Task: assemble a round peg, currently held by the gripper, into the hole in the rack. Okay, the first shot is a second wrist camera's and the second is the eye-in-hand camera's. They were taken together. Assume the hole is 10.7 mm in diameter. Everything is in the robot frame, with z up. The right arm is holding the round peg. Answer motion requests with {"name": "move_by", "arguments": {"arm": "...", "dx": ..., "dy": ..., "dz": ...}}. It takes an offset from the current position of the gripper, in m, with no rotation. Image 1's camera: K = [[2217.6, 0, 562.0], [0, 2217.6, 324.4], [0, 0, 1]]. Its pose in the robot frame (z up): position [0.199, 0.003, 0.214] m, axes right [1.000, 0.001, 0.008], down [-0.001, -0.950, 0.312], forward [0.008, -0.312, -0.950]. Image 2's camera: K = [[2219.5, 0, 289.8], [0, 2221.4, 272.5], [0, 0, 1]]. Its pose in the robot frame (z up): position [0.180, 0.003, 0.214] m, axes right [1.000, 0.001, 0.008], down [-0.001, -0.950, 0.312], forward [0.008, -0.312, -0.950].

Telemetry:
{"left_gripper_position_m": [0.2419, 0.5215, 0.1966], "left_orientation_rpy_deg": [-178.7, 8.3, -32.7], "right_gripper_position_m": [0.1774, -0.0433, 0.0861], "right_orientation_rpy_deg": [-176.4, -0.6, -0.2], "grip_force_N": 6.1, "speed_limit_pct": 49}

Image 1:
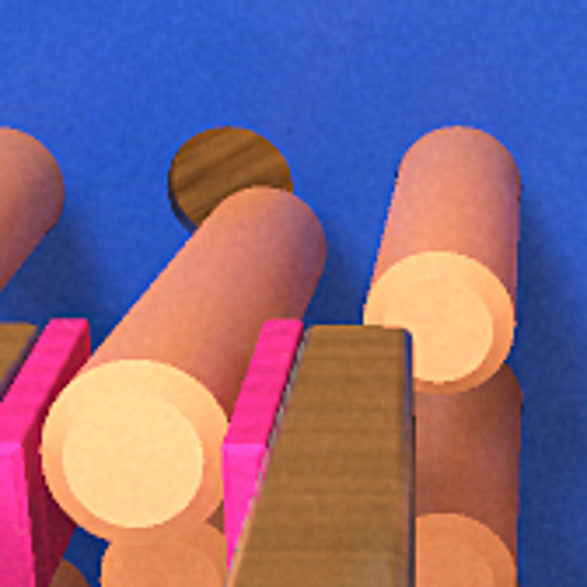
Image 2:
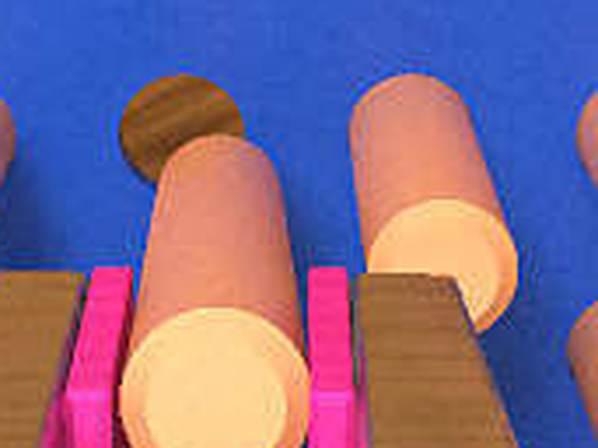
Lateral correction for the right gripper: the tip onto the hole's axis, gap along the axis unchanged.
{"name": "move_by", "arguments": {"arm": "right", "dx": -0.0032, "dy": 0.0043, "dz": 0.0000}}
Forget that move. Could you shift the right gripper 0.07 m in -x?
{"name": "move_by", "arguments": {"arm": "right", "dx": -0.0700, "dy": 0.0000, "dz": 0.0000}}
